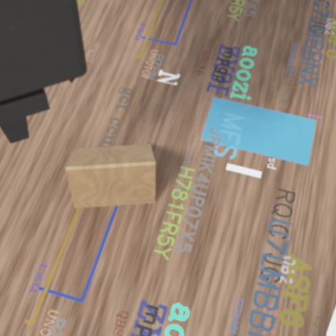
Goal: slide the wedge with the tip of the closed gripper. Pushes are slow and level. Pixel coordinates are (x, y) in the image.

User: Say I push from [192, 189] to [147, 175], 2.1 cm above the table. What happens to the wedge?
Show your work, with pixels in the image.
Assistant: In the image, it goes mostly left.
The center of mass is at [112, 171]. Projected to the push's height, it's at [112, 165].
The push's line passes through the center of mass.
Pushing left, through the center of mass, slides it with almost no turn.
Answer: It slides along with almost no turn.
